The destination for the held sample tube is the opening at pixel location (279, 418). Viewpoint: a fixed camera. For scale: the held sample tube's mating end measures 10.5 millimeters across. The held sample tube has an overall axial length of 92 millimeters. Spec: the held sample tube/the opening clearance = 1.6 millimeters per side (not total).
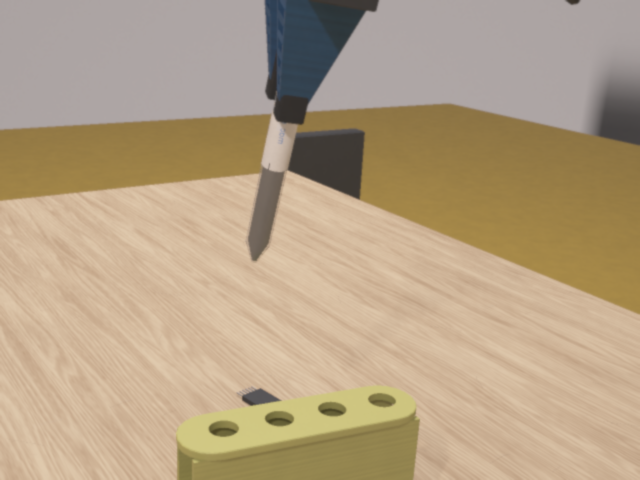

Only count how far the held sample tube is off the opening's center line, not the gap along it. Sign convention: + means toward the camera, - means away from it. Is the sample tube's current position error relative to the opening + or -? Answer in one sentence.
The error is +.

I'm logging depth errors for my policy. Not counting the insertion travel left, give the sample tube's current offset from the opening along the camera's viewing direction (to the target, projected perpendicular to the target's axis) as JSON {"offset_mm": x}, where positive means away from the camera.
{"offset_mm": -2.9}

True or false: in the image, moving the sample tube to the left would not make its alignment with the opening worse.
False

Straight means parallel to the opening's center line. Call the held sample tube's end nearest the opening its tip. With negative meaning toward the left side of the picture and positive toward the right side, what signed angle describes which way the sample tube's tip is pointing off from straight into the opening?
-9°

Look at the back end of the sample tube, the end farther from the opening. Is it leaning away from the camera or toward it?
Toward it

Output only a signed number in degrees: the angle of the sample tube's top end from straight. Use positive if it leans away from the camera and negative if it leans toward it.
-12

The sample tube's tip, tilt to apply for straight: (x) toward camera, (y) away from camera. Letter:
x
